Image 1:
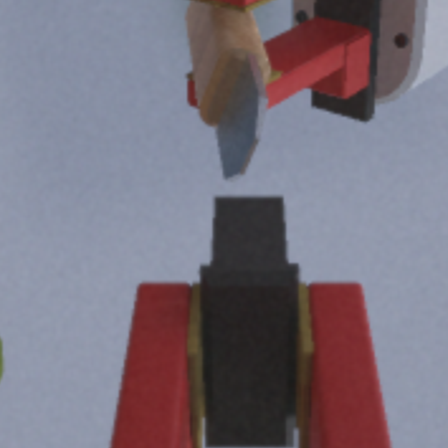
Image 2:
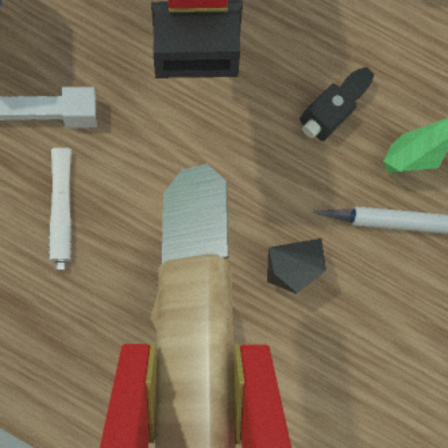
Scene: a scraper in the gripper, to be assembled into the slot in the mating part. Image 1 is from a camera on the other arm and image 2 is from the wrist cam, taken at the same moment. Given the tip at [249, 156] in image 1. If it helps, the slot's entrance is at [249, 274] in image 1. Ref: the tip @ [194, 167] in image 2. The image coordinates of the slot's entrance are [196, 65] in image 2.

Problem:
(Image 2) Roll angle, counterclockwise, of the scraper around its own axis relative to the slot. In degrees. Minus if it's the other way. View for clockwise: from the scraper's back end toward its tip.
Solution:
22
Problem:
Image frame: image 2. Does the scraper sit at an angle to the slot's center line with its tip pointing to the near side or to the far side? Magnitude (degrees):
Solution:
6° to the near side
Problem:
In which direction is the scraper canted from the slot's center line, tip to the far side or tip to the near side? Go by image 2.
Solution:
near side
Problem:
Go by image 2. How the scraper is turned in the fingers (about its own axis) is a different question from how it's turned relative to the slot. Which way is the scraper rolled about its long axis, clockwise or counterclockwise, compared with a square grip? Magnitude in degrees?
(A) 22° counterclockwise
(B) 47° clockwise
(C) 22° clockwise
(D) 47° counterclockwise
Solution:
A
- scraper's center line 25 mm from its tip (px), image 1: [238, 109]
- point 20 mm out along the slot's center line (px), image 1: [249, 217]
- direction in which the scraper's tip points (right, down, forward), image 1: [0.08, 0.50, -0.86]
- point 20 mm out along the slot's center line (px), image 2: [196, 106]
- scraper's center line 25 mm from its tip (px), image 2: [194, 235]
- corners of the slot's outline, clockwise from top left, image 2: [162, 60], [230, 59], [229, 70], [163, 71]
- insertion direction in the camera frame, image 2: [0.03, -0.92, 0.40]
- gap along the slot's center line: 47.3 mm
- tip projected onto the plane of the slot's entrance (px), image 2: [195, 64]
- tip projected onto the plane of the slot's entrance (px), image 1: [250, 275]
